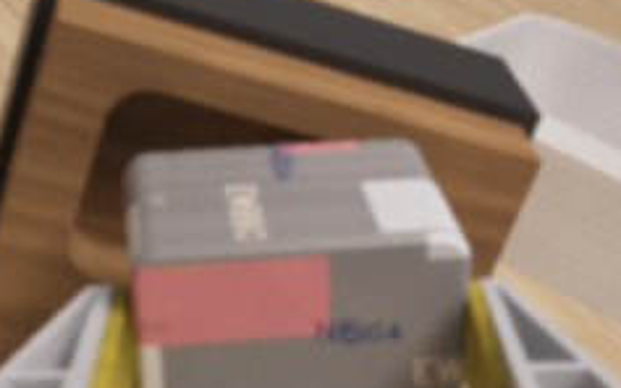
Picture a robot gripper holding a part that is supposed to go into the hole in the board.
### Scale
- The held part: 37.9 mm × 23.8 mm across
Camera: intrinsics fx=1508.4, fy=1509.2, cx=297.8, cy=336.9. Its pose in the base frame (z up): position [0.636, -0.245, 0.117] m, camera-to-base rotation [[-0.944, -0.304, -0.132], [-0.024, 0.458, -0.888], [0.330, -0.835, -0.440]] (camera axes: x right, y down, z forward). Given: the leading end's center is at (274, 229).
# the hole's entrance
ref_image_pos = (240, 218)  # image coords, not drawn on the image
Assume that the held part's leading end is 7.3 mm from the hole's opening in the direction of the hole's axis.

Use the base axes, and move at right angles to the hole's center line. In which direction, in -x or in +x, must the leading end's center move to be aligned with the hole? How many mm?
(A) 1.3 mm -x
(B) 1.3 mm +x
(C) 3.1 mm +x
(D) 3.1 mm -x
C
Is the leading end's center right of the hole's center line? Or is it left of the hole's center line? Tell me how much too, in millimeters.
4.1 mm right
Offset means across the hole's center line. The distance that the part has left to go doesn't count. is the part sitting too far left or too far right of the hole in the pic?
too far right
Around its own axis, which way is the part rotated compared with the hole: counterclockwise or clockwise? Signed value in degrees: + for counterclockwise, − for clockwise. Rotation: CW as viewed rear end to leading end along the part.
+19.9
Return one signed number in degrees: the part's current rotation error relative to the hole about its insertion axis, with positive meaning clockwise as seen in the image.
-19.9
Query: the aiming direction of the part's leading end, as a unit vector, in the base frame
[0.15, -0.99, -0.02]
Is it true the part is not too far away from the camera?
Yes
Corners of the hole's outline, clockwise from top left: (116, 79), (423, 167), (350, 343), (58, 269)
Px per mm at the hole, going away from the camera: 6.7
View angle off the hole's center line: 25.8°
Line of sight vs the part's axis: 25.5°
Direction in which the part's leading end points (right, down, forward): [-0.12, -0.48, 0.87]
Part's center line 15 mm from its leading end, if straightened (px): (286, 283)
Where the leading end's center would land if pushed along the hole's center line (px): (269, 206)
